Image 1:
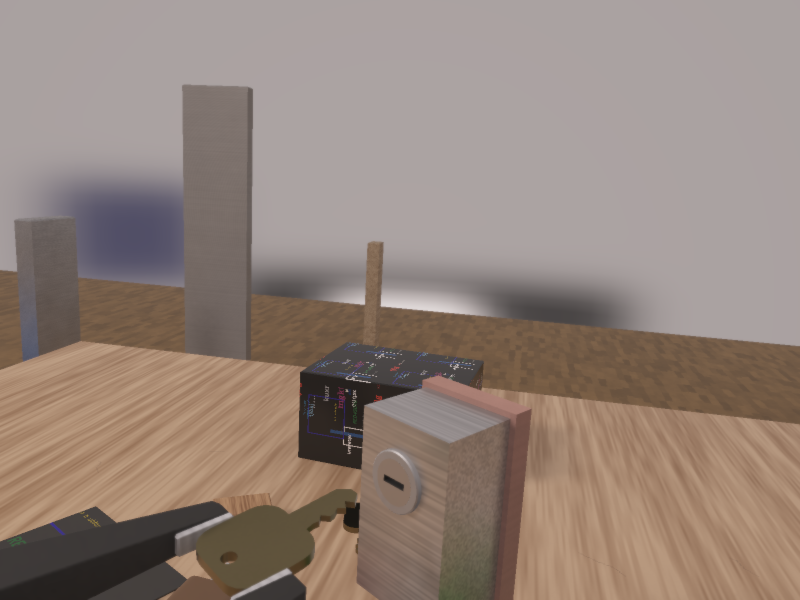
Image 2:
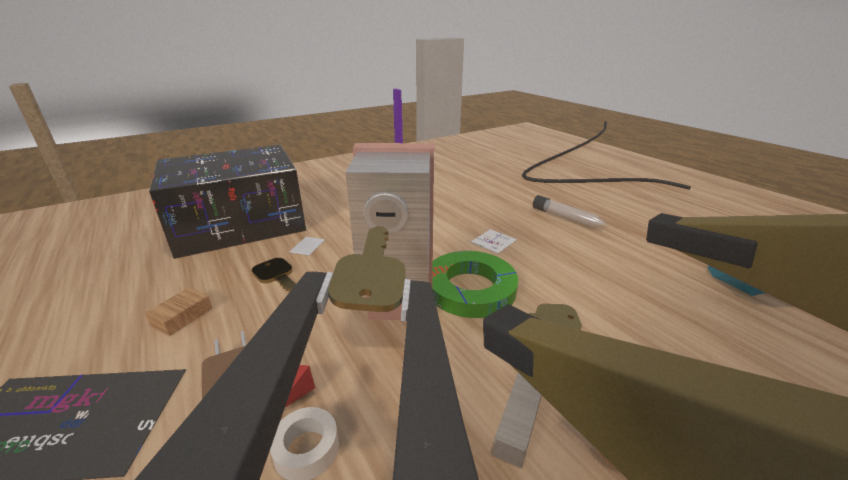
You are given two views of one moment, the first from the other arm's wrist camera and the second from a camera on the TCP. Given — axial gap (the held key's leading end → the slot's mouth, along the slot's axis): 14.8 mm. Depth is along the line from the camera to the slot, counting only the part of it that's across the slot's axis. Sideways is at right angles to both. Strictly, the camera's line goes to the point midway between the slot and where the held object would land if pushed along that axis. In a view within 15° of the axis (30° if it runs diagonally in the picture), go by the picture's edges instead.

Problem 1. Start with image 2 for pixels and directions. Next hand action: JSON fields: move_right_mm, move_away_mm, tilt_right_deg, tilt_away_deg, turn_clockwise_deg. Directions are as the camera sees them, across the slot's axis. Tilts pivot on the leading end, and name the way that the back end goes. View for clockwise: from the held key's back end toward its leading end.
{"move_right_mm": 0.8, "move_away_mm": 1.1, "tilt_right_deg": -1, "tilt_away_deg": -6, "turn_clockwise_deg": -5}
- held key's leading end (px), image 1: [354, 494]
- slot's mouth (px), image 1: [393, 482]
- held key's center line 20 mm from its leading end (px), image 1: [294, 526]
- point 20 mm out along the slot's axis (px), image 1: [340, 505]
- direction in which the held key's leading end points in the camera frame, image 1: [0.71, -0.20, 0.67]
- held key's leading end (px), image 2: [380, 228]
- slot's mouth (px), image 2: [385, 214]
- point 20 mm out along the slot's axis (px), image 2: [379, 237]
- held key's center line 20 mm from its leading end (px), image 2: [373, 259]
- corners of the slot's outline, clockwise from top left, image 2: [375, 212], [395, 212], [395, 216], [376, 216]
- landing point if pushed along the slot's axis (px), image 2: [384, 211]
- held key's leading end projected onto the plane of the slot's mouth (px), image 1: [392, 478]
